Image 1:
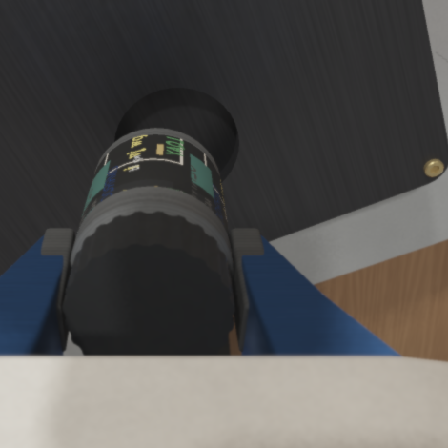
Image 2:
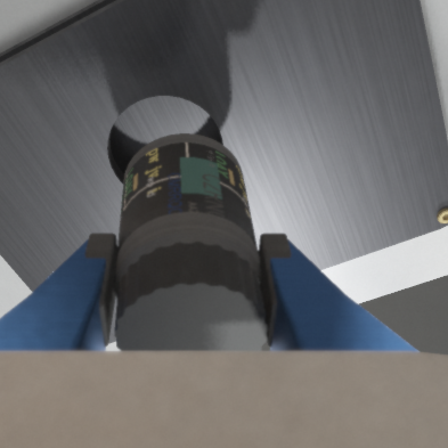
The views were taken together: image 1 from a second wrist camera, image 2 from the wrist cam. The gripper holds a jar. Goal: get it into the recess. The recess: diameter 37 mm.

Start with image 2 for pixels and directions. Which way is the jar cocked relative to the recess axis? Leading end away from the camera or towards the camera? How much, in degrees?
Towards, 5°

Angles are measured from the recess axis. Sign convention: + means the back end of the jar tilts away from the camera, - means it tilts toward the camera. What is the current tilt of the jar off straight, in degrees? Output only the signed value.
+5

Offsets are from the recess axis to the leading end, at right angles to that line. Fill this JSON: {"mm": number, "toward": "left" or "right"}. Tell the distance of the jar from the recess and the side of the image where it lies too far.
{"mm": 6, "toward": "right"}

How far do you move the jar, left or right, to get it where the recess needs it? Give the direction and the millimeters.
6 mm left

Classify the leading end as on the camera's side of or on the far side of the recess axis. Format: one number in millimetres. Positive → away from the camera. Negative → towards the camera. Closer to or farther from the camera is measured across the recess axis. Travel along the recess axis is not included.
-1

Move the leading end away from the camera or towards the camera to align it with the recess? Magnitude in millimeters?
Away, 1 mm

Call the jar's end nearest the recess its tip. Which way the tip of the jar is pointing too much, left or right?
It points too much to the left.
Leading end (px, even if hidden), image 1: (157,186)
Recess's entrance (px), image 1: (176,148)
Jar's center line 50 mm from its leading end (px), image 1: (149,296)
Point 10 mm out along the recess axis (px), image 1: (177,164)
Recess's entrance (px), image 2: (165,152)
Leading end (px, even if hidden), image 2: (183,182)
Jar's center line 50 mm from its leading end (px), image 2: (190,313)
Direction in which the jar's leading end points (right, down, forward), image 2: [-0.04, -0.68, 0.73]
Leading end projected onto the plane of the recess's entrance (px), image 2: (184,150)
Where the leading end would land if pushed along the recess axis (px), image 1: (156,150)

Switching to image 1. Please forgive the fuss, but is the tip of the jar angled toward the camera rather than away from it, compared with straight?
No

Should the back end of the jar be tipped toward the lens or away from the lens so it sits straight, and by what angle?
Away from the lens, 5°
